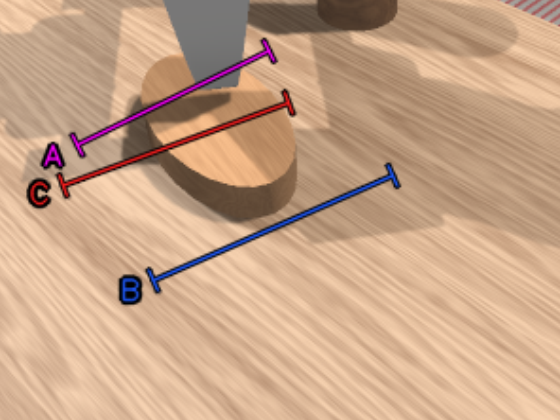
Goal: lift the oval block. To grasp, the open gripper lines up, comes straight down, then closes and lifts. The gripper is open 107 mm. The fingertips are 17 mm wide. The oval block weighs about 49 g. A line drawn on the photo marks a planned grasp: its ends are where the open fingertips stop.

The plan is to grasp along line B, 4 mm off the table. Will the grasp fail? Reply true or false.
true
